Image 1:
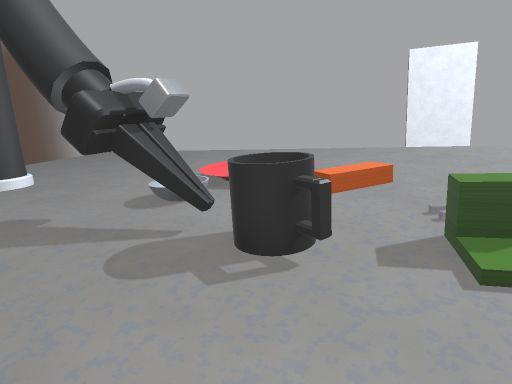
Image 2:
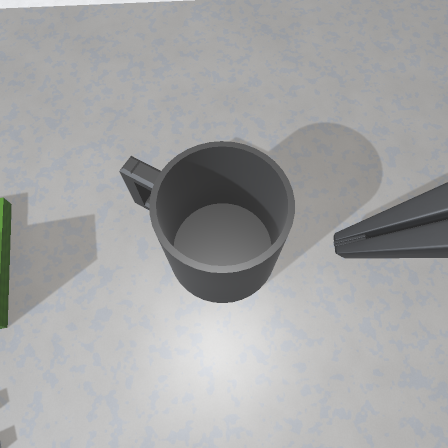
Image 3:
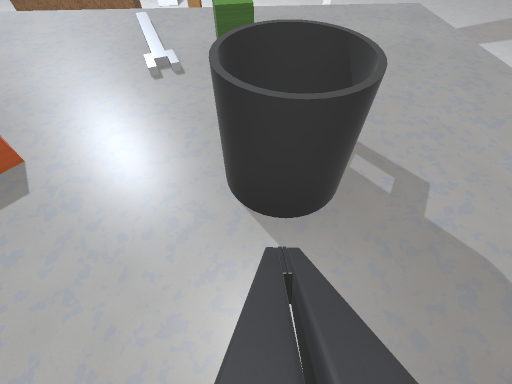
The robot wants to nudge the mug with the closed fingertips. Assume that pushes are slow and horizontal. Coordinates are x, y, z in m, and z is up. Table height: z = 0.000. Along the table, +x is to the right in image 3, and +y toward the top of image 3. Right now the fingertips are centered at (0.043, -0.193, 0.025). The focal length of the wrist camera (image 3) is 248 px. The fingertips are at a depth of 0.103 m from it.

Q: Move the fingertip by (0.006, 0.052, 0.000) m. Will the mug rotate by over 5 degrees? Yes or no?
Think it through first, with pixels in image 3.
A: The push goes from (281, 259) to (287, 168).
In image 3, it goes mostly up.
The center of mass is at (290, 126). Projected to the push's height, it's at (289, 136).
The push's line passes through the center of mass.
Pushing up, through the center of mass, slides it with almost no turn.
Answer: No
